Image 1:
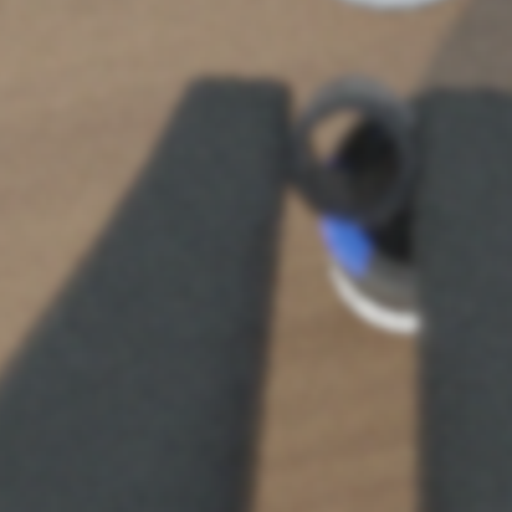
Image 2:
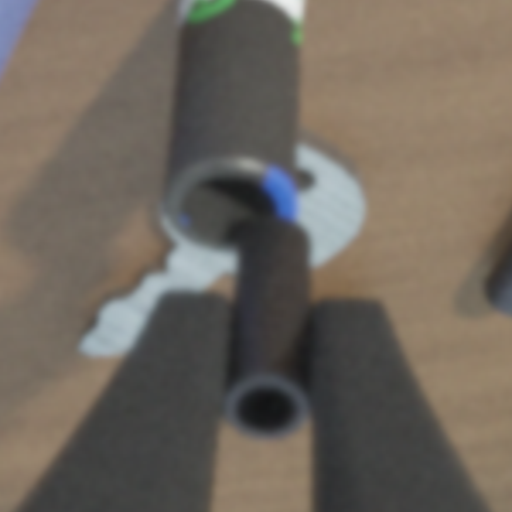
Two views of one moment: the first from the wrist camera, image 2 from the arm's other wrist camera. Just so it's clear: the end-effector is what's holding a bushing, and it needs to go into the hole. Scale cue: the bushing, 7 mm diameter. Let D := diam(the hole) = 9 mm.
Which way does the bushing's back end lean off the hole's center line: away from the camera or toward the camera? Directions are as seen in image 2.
toward
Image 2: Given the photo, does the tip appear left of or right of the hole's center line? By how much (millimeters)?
right, 4.1 mm
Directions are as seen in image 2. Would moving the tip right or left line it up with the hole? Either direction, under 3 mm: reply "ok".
left
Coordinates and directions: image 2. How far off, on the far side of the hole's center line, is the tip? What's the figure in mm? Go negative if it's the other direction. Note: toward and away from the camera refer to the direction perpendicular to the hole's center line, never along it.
3.5
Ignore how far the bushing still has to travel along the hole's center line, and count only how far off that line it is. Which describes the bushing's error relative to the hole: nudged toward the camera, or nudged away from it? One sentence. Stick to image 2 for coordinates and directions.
It's nudged away from the camera.
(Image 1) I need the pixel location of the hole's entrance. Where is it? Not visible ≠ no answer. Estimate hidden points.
(419, 194)
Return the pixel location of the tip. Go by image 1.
(354, 131)
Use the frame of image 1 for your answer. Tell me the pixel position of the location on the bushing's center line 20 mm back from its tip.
(353, 157)
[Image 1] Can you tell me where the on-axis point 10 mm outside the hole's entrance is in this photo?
(422, 174)
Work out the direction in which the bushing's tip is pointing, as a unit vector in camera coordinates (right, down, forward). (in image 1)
[-0.01, 0.06, 1.00]
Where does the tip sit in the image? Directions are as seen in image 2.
(274, 245)
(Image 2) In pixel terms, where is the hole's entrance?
(230, 210)
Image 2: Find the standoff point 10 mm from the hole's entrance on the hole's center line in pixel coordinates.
(225, 295)
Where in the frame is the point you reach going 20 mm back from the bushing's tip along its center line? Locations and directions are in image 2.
(267, 391)
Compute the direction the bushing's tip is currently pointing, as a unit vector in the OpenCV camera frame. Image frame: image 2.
[0.02, -0.51, 0.86]
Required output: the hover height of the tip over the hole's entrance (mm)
0.9 mm
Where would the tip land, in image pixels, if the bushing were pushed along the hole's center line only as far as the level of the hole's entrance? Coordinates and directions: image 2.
(274, 239)
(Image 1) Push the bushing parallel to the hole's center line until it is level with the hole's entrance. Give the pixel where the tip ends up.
(354, 133)
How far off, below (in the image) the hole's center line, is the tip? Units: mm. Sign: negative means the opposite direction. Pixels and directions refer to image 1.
-3.7
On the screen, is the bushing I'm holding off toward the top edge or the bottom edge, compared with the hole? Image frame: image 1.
top
